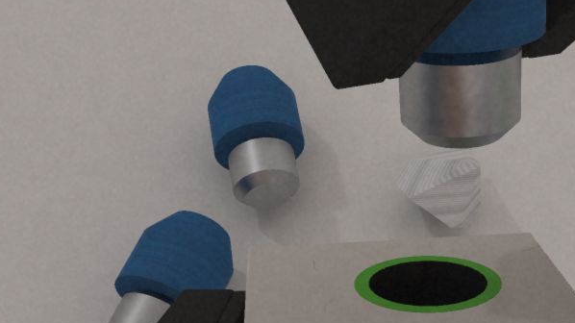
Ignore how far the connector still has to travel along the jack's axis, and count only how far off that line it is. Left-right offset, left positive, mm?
-4.4 mm
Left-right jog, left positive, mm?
4.4 mm
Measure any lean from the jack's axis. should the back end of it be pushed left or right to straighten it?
right
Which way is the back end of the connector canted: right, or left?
It's canted left.
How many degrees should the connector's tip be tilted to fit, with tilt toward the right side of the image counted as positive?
-2°
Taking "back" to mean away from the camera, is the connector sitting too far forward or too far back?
too far back
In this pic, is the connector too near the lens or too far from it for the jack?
Too far
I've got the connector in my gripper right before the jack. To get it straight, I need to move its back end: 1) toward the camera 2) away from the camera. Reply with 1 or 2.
2
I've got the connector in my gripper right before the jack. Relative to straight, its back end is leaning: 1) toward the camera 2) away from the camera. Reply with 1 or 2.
1
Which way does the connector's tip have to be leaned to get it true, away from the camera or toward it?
Toward
